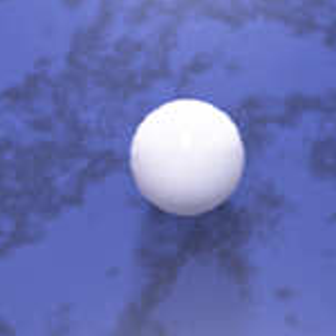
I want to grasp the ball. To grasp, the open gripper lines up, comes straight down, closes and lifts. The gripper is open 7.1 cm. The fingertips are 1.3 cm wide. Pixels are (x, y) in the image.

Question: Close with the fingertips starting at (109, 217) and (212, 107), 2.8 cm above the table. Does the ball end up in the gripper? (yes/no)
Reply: yes
